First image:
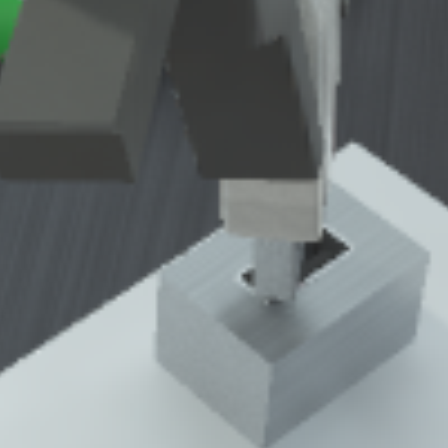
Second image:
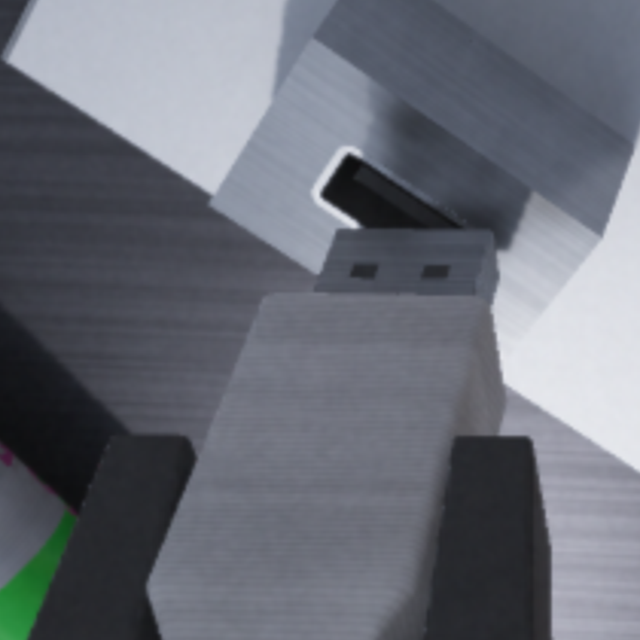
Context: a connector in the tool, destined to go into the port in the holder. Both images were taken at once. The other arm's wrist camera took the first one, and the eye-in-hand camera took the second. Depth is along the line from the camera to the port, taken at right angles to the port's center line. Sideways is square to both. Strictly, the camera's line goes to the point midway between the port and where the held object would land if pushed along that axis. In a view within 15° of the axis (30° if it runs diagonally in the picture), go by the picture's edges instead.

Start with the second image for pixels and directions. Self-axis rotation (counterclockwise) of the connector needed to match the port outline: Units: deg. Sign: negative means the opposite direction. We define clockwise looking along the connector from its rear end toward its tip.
-38
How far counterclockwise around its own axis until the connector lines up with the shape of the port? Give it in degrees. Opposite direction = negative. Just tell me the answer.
-38
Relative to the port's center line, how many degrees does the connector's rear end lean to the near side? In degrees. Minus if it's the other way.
-2
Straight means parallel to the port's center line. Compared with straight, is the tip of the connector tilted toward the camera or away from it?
The tip is tilted 2° toward the camera.
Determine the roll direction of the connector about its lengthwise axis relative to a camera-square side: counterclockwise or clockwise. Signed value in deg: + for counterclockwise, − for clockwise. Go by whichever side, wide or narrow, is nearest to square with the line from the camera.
+23
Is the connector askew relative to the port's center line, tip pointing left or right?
left
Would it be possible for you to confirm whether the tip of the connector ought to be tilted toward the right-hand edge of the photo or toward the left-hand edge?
It ought to be tilted toward the right-hand edge.
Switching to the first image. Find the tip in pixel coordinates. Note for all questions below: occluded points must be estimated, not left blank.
(281, 258)
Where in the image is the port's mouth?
(295, 262)
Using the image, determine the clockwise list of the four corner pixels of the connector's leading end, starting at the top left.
(267, 216), (307, 219), (295, 302), (253, 297)
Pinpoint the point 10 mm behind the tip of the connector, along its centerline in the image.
(280, 197)
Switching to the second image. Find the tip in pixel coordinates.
(419, 252)
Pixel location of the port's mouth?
(404, 221)
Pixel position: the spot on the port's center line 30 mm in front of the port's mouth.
(285, 450)
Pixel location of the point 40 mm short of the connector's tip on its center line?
(299, 623)
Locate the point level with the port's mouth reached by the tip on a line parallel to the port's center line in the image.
(425, 239)
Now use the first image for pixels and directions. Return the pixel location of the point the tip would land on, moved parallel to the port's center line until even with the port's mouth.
(279, 269)
